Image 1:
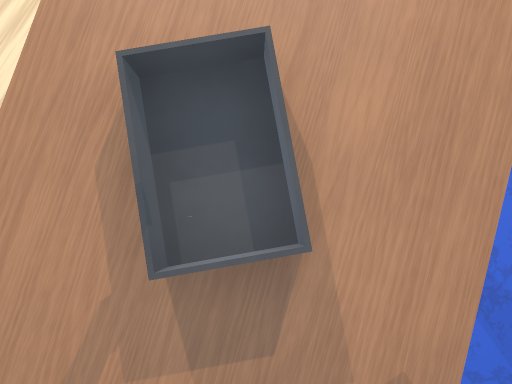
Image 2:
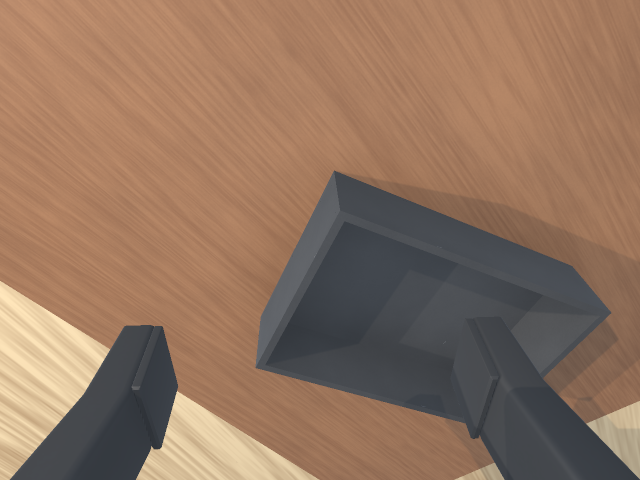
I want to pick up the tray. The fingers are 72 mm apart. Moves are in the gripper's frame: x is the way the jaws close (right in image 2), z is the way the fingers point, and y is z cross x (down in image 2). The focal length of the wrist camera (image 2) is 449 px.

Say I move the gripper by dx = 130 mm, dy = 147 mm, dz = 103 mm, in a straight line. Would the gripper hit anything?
Yes.

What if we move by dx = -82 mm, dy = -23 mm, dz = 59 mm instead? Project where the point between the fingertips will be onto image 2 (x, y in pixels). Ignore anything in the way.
(60, 174)

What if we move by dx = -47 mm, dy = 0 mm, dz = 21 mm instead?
(150, 300)
